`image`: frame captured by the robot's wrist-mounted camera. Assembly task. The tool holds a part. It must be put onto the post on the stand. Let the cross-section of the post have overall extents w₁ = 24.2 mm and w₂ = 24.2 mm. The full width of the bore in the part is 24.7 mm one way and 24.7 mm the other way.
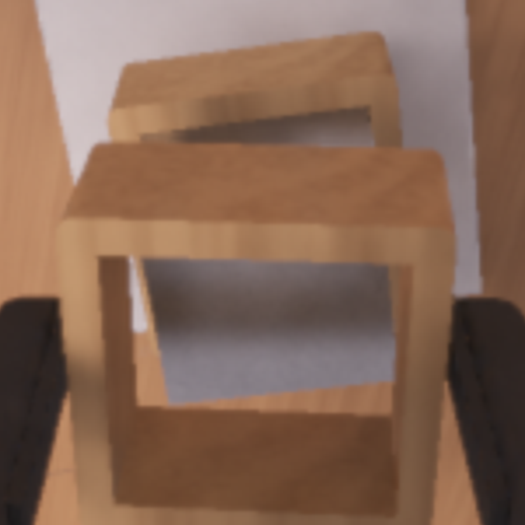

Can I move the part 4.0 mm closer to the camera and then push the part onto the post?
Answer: No. That move goes the wrong way. Tilt the part's tail end 3° right, pivoting on its leading end. Twist it 8° counterclockwise, as seen from its tail end. Move the part 4.0 mm farther from the camera. Then guide it straight on.

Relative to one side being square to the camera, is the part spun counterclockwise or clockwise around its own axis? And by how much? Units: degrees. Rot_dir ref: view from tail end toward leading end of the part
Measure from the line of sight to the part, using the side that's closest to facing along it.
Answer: 5° counterclockwise
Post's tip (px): [268, 291]
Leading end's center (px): [264, 299]
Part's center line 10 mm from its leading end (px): [258, 356]
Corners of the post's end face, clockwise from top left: [128, 195], [378, 165], [398, 380], [169, 405]
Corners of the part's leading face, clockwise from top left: [88, 139], [445, 147], [421, 443], [107, 431]
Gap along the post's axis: 9.4 mm
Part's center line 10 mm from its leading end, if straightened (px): [264, 354]
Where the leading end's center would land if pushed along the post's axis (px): [264, 255]
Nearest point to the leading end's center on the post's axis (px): [268, 337]
